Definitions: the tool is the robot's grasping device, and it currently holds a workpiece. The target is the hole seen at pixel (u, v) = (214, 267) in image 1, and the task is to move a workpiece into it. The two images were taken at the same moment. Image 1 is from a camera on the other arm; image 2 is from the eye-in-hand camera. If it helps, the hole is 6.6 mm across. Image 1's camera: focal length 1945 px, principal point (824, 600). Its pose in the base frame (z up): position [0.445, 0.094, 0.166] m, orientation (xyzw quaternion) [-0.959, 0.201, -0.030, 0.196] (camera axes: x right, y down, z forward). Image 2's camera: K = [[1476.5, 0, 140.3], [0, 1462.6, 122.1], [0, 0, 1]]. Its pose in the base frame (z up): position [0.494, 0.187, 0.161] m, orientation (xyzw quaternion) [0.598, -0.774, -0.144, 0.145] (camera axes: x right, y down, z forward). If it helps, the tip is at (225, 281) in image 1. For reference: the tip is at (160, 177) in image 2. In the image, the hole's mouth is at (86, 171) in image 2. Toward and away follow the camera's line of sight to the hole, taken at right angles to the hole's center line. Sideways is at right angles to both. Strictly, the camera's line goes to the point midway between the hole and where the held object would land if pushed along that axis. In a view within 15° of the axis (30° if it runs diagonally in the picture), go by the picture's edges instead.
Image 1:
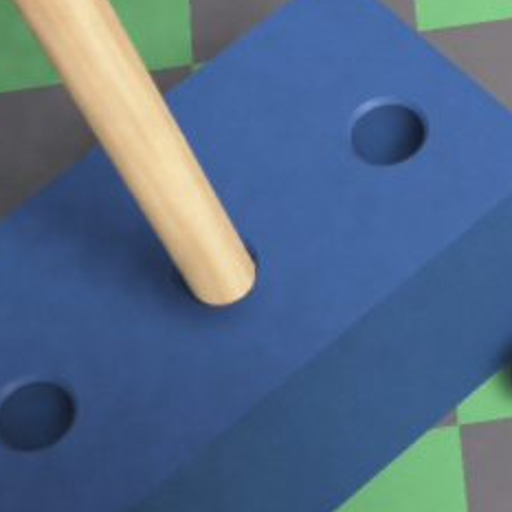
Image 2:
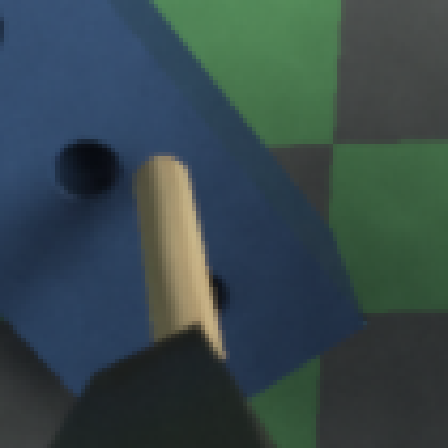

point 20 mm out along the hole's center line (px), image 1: (134, 126)
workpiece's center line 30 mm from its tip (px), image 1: (85, 42)
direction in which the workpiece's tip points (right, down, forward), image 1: [0.03, 0.38, 0.92]
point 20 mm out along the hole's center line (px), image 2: (90, 264)
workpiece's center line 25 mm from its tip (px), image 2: (181, 308)
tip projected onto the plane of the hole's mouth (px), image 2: (155, 143)
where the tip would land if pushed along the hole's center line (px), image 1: (254, 332)
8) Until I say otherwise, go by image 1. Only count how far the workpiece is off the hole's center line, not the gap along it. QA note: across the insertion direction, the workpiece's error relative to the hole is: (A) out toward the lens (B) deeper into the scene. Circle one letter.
A
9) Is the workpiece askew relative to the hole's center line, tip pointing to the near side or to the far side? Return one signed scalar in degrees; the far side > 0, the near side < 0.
0
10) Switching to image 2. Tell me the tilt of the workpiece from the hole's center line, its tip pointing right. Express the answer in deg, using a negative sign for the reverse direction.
0
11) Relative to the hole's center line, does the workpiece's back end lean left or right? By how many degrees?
0°
